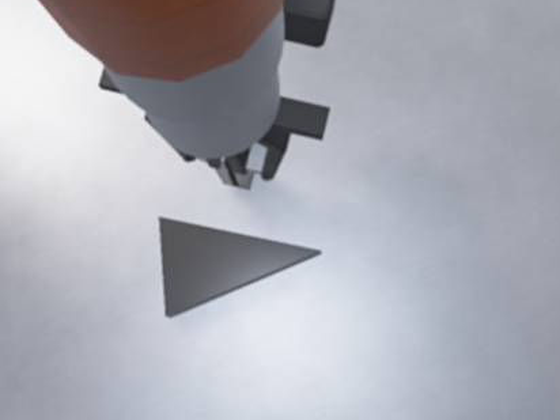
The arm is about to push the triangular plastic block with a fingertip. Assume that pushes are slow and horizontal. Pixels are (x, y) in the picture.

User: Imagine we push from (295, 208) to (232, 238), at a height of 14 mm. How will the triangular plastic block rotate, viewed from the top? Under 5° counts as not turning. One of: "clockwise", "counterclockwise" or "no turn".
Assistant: no turn
